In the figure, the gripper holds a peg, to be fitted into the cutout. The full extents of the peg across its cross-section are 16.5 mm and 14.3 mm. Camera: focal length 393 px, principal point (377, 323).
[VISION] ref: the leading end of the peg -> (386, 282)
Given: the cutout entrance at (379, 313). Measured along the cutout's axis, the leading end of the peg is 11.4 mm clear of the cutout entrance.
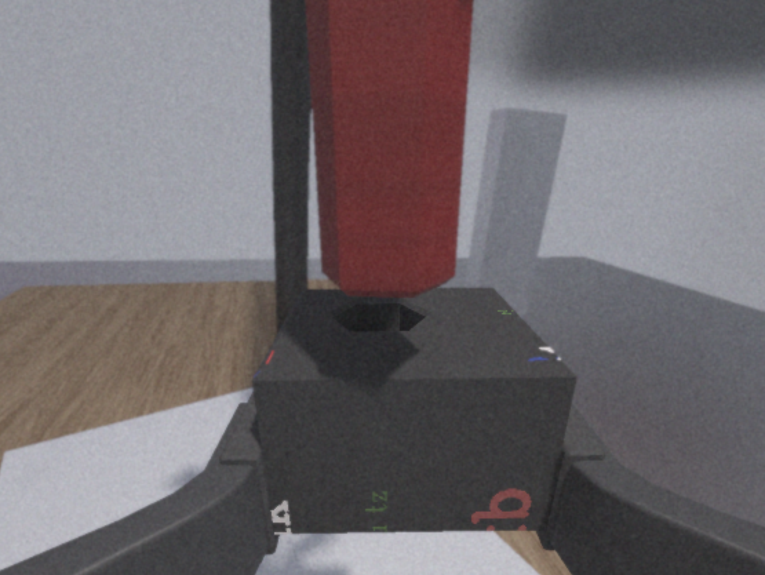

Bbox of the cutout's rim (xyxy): [334, 299, 423, 329]
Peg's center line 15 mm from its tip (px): (387, 149)
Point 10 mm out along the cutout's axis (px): (378, 257)
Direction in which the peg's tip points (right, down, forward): [0.01, 0.93, 0.36]
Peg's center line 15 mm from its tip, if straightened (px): (387, 149)
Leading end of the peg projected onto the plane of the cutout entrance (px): (386, 364)

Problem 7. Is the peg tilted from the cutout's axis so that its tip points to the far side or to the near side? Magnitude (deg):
1 degree to the near side

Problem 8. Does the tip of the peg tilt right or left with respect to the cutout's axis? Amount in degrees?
0 degrees

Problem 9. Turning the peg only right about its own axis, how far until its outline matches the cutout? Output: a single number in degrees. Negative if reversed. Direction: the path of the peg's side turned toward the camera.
9

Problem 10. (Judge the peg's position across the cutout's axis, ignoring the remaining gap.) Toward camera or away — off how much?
19.1 mm toward the camera.

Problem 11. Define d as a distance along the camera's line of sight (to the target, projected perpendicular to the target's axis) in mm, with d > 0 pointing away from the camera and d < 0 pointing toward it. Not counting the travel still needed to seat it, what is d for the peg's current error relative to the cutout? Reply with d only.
-19.1
